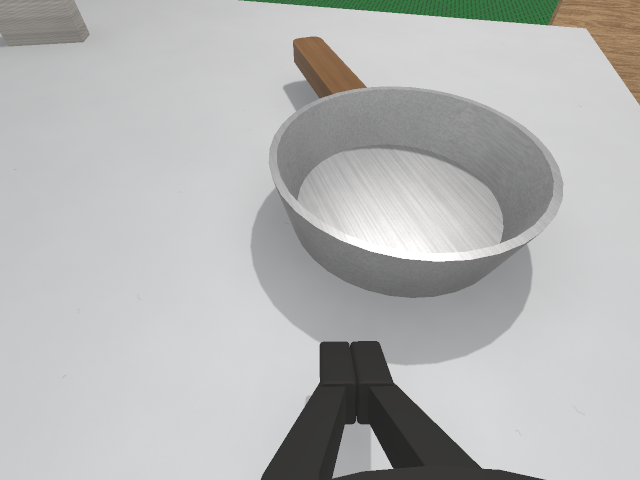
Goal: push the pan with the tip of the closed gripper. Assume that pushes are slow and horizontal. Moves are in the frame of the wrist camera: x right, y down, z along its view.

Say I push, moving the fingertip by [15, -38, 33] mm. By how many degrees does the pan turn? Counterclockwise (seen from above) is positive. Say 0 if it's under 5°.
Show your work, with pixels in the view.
The push goes from [349, 359] to [377, 243].
In the view, it goes mostly up.
The center of mass is at [392, 178].
The push's line passes through the center of mass.
Pushing up, through the center of mass, slides it with almost no turn.
Answer: 0

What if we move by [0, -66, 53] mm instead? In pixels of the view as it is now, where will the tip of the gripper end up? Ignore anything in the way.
[340, 184]

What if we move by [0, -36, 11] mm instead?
[346, 247]

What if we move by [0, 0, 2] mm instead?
[348, 356]

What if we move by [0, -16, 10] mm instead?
[347, 304]
